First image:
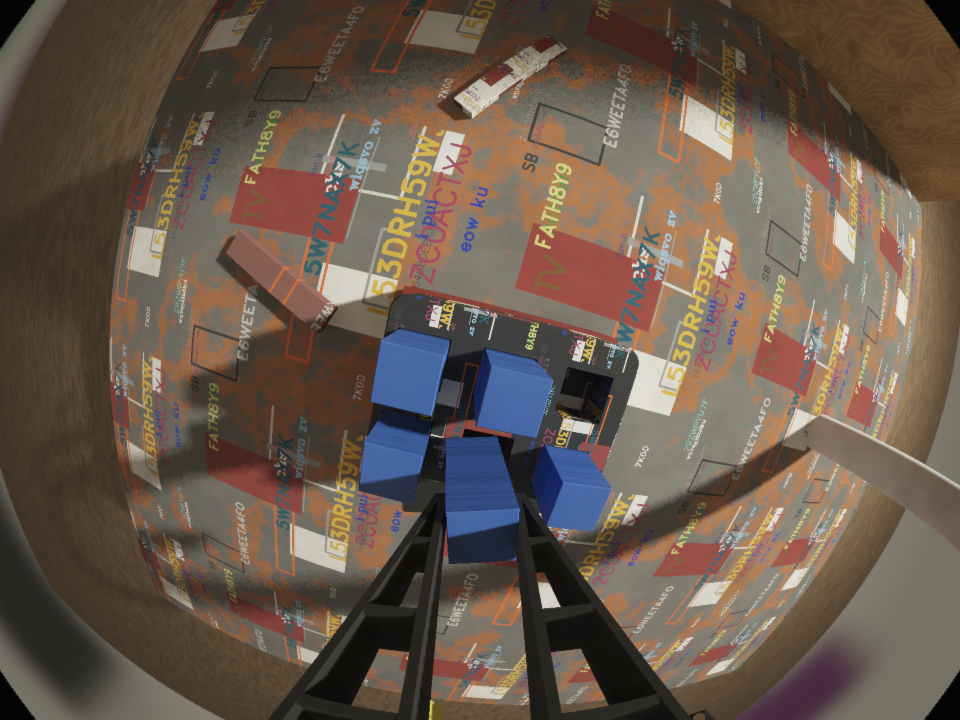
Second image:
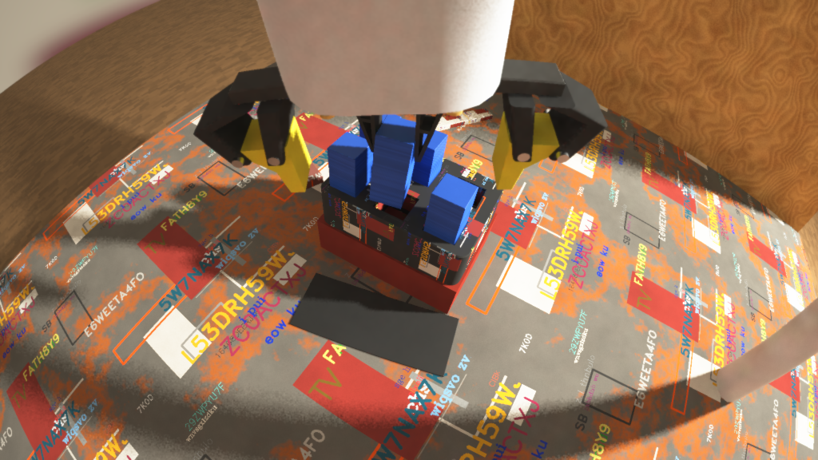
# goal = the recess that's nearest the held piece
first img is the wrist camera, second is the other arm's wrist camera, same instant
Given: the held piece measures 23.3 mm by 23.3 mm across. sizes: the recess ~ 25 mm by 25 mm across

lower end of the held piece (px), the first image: [471, 459]
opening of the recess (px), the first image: [483, 456]
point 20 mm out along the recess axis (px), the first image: [485, 476]
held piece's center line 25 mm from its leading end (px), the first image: [475, 487]
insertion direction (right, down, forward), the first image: [-0.04, -0.19, 0.98]
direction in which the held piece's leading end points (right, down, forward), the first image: [-0.08, -0.20, 0.98]
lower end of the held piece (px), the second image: [389, 193]
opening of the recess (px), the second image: [396, 202]
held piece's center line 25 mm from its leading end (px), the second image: [393, 168]
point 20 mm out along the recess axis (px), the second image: [398, 182]
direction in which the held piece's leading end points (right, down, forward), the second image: [-0.14, 0.61, 0.78]
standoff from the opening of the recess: 6 mm
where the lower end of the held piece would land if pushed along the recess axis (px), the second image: [389, 199]
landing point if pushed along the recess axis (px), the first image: [471, 453]
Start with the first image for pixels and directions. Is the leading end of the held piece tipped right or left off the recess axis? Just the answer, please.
left
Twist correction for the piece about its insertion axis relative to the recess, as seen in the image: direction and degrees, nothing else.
clockwise 14°
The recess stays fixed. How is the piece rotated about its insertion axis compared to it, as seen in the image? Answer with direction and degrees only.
counterclockwise 14 degrees
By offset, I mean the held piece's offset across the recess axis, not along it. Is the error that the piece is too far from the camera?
No
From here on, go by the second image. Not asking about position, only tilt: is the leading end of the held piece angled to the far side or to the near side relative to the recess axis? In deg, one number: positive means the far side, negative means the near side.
1
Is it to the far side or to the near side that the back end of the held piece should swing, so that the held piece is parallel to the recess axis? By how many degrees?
1° to the far side
